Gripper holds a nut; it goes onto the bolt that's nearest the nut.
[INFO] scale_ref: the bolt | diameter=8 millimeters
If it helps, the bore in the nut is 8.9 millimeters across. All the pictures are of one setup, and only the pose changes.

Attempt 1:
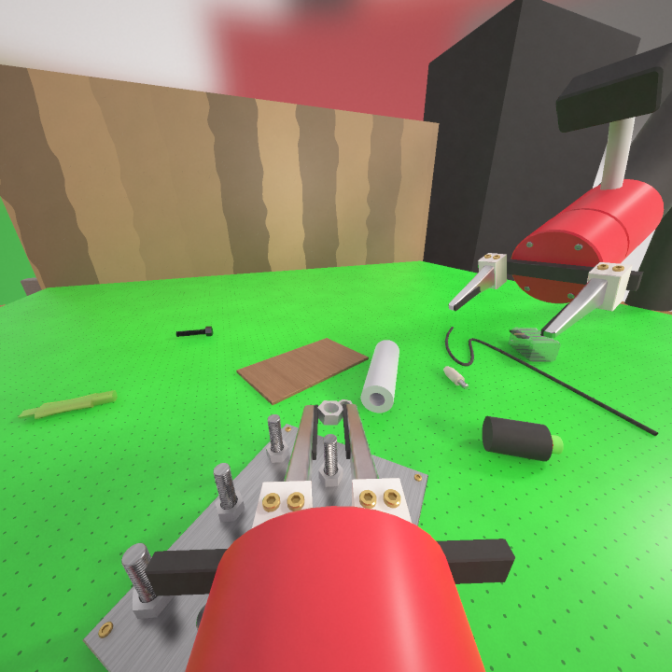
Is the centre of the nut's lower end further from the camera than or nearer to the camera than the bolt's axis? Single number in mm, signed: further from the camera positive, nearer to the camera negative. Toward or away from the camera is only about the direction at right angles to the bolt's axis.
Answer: 4.4

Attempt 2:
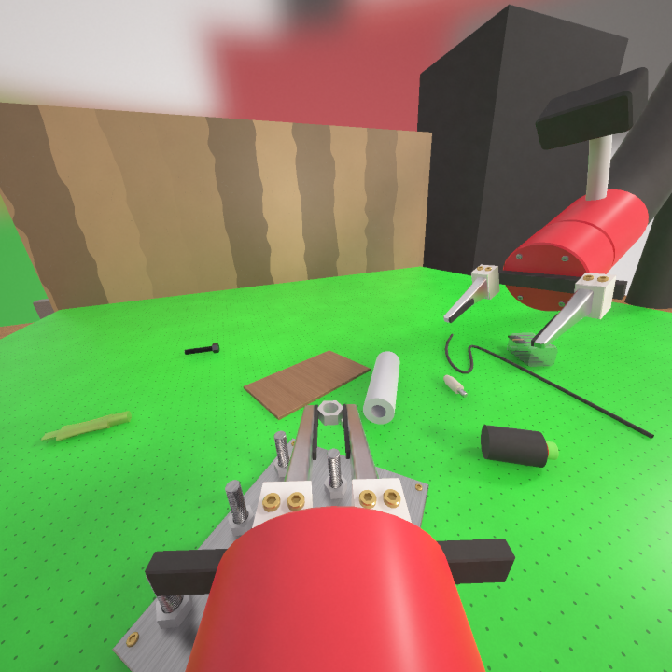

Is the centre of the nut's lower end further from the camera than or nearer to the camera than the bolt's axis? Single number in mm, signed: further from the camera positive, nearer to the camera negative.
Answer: 0.1
